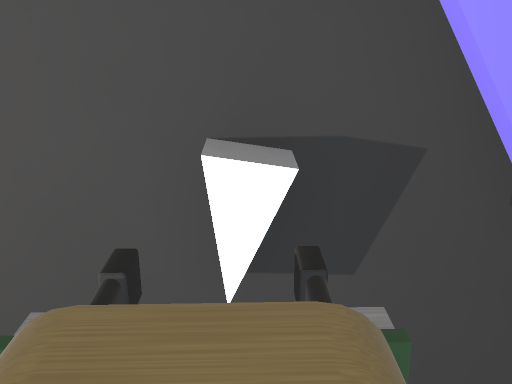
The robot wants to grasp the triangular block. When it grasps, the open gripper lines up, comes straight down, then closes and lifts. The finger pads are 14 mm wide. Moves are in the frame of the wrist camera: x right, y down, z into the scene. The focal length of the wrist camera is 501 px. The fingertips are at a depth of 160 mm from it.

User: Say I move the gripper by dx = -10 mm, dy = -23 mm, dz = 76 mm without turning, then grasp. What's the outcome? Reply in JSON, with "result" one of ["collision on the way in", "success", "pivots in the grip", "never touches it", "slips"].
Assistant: {"result": "collision on the way in"}
